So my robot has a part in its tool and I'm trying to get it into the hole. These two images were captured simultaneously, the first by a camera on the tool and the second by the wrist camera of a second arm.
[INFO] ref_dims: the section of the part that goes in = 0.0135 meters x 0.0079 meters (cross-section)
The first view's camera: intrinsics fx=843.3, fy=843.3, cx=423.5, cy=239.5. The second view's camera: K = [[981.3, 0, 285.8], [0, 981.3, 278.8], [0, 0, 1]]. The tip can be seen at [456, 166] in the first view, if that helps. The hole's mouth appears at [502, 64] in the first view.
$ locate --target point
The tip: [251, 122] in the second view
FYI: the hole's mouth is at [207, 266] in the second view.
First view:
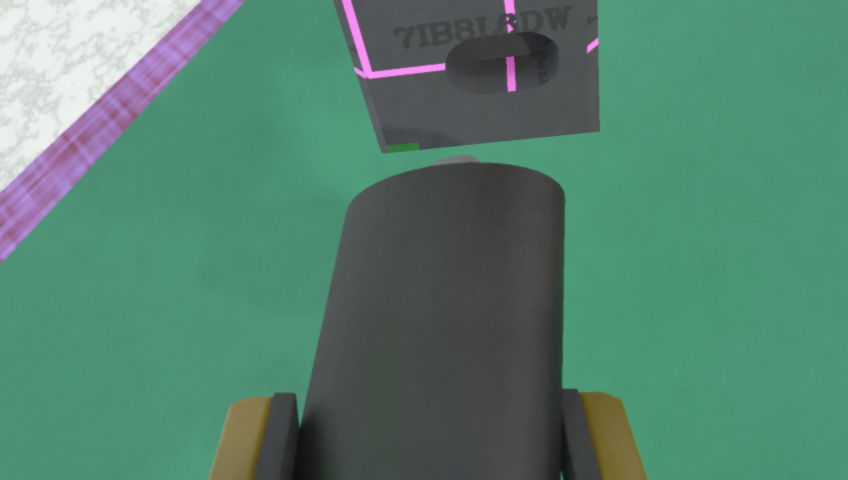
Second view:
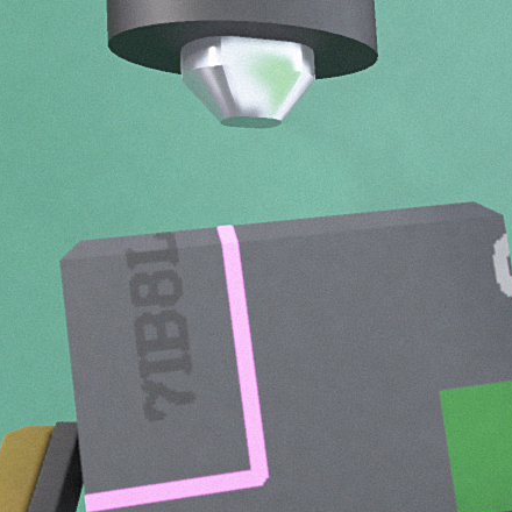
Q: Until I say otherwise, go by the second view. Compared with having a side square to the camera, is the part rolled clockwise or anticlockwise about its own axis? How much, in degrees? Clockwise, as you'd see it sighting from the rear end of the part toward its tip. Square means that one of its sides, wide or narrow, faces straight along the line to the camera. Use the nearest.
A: 21° anticlockwise

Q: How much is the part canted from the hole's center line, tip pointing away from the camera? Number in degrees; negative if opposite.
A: 0
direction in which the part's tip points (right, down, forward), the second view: [0.05, 0.99, -0.13]

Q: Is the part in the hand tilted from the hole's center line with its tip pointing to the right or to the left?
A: left

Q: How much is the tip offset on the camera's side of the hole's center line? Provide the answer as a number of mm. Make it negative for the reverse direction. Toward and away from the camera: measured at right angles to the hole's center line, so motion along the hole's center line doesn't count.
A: -4

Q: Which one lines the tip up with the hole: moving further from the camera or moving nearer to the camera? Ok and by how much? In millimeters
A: 4 mm nearer

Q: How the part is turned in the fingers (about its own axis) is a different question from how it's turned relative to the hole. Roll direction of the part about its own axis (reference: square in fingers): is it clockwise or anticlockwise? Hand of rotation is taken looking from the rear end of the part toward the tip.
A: anticlockwise

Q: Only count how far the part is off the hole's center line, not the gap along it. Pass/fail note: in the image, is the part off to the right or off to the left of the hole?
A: Off to the right
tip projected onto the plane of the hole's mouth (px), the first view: [457, 88]
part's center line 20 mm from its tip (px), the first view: [441, 298]
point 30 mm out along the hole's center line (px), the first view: [509, 245]
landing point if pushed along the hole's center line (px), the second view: [270, 264]
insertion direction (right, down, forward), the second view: [0.13, 0.98, -0.12]
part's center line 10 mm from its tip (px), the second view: [246, 24]

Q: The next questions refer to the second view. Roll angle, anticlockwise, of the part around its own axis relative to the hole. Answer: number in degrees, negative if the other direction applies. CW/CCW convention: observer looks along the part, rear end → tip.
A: +11

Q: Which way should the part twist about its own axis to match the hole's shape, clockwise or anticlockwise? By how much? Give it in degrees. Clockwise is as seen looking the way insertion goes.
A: 11° clockwise
